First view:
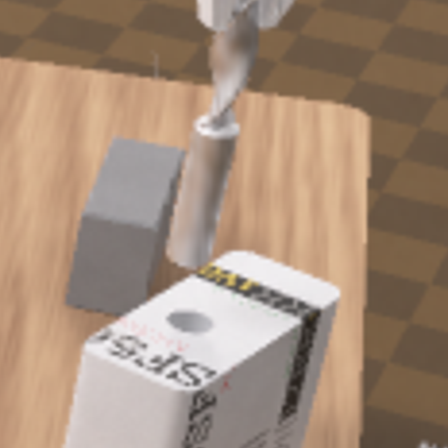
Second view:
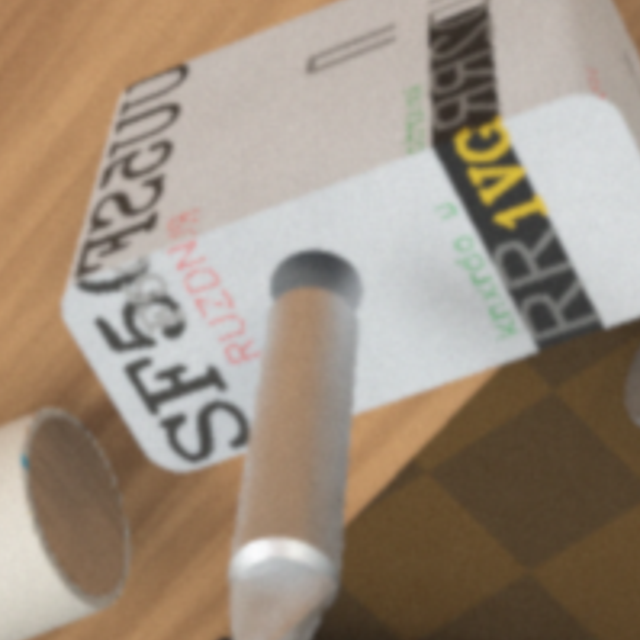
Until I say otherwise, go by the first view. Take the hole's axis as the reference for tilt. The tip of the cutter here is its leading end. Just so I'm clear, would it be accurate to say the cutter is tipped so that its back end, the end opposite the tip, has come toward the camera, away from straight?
Yes
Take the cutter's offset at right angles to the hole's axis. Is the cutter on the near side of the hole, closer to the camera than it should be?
No
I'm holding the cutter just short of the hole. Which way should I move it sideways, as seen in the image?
Right.
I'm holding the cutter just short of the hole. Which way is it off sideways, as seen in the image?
Left.
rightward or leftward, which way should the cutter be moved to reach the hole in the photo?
rightward
